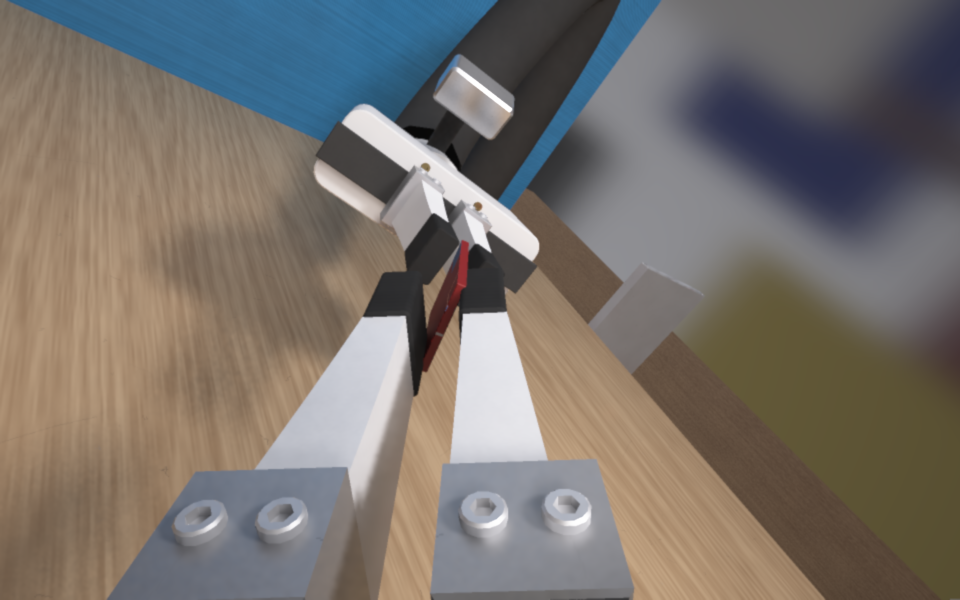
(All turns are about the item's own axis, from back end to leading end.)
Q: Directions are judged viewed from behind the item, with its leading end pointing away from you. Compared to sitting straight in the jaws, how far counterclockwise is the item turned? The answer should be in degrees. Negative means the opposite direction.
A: -25.6

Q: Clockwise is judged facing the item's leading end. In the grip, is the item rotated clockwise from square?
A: No
